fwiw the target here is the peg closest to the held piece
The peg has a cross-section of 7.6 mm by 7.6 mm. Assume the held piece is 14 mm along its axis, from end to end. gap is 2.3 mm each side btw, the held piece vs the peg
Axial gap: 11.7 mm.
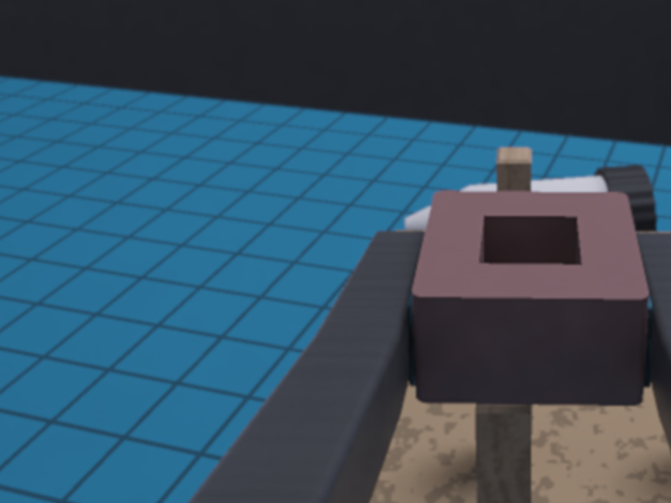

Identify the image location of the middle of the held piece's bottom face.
[529, 338]
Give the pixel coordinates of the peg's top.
[504, 390]
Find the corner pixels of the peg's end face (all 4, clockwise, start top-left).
[482, 375], [527, 376], [526, 406], [480, 405]
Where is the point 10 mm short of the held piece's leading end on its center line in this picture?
[530, 269]
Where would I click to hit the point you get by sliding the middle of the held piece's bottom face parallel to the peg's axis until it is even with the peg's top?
[529, 413]
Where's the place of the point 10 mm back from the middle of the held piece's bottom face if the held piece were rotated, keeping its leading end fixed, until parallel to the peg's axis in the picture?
[529, 269]
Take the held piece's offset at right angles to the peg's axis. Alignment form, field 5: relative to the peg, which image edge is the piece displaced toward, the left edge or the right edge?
Right edge
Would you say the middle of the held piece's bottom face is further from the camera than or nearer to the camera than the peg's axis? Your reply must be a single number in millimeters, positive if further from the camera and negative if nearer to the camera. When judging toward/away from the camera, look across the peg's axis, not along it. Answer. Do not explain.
-4.7
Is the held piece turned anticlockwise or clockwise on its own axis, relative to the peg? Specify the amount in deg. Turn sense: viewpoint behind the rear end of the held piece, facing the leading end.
0.0°
